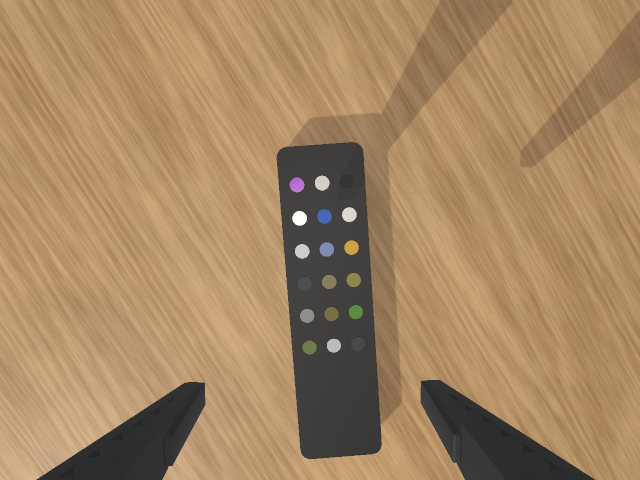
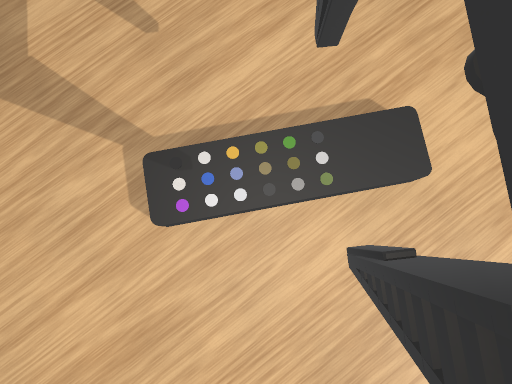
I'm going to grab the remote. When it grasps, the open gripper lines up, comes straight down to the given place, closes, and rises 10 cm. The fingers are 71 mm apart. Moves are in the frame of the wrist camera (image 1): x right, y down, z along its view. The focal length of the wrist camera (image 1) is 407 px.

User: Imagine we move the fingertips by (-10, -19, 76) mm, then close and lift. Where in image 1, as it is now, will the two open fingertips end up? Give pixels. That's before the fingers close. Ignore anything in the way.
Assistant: (226, 301) and (364, 300)

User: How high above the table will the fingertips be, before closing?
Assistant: 6 mm

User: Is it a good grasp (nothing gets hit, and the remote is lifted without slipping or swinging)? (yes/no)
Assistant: no
